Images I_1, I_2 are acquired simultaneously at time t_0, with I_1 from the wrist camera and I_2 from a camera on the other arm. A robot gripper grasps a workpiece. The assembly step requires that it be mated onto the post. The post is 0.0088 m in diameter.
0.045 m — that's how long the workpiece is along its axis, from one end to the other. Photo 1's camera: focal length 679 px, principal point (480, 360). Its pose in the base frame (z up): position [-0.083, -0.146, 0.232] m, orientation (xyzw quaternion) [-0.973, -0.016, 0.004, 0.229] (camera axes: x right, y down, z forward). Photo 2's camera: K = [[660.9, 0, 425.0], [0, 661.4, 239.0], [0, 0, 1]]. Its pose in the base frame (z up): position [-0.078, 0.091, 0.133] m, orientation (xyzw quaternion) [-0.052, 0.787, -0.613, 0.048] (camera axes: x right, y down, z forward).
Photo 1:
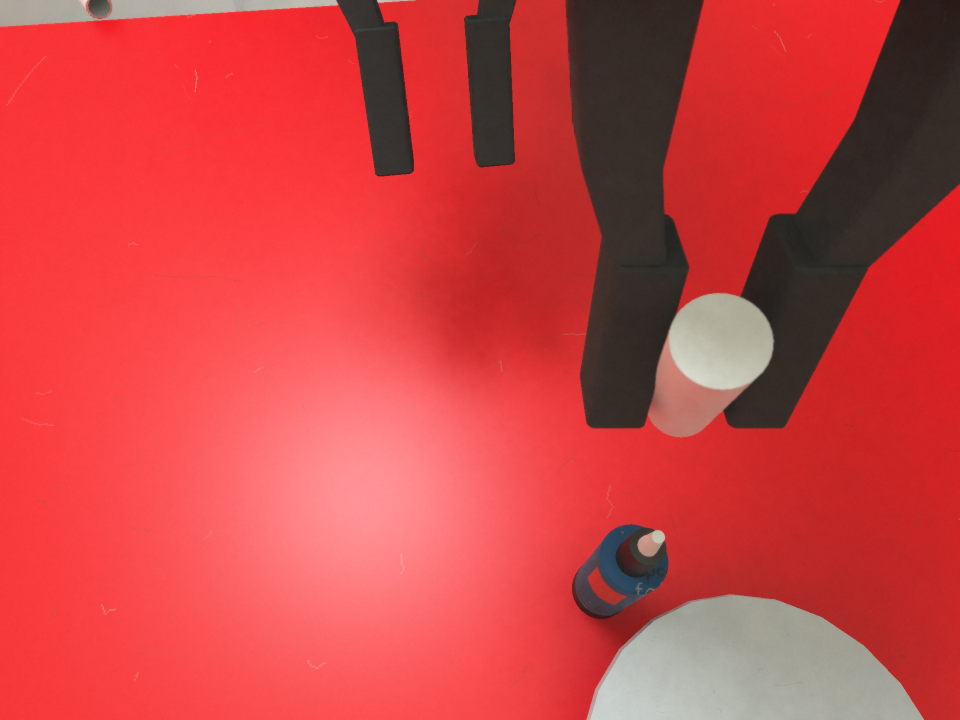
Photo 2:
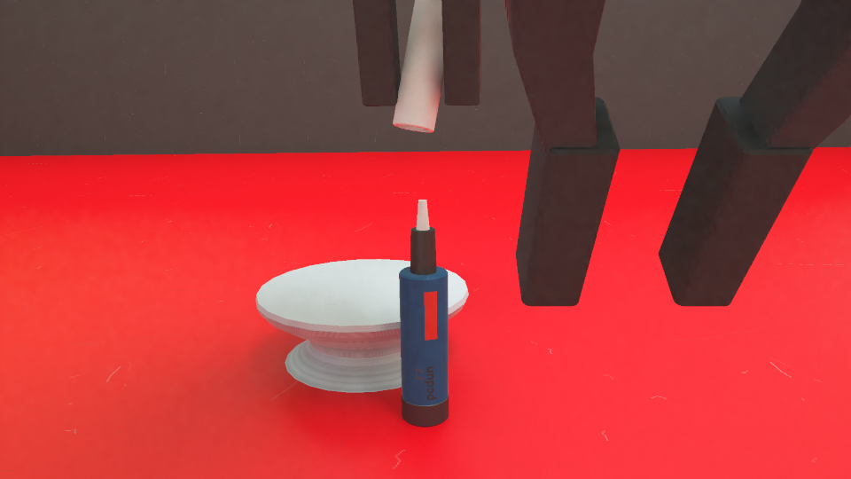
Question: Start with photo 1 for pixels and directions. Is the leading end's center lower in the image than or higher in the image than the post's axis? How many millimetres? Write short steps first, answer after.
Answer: Leading end at (679, 404), post at (658, 536)
Gap along the axis ≈ 24.3 mm
Pushed straight on, it lands at (649, 448)
Its miss has a component of 88.6 px up in the image
Scale that way ≈ 4.74 px/mm
Offset = 88.6 / 4.74 = 18.7 mm
Final answer: 18.7 mm higher
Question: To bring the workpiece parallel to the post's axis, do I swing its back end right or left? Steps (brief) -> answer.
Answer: Leading end at (679, 404)
30 mm back along its center line: (702, 367)
If it were straight, that would be at (734, 323)
The difference has a component of 36.2 px left
At about 7.06 px/mm, that's 36.2 / 7.06 = 5.1 mm
Its back end leans asin(5.1 / 30) = 10° that way, so its leading end points right
Final answer: Right
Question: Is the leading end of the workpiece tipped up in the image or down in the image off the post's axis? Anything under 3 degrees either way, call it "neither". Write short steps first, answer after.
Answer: Leading end at (679, 404)
30 mm back along its center line: (702, 367)
If it were straight, that would be at (734, 323)
The difference has a component of 41.0 px down in the image
At about 6.35 px/mm, that's 41.0 / 6.35 = 6.5 mm
Its back end leans asin(6.5 / 30) = 13° that way, so its leading end points up in the image
Final answer: Up
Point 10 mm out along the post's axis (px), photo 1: (670, 525)
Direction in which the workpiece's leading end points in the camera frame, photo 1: [0.17, 0.24, 0.96]
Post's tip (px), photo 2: (422, 200)
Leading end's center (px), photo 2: (413, 128)
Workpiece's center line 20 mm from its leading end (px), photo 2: (425, 58)
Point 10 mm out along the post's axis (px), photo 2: (422, 169)
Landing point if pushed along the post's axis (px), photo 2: (414, 212)
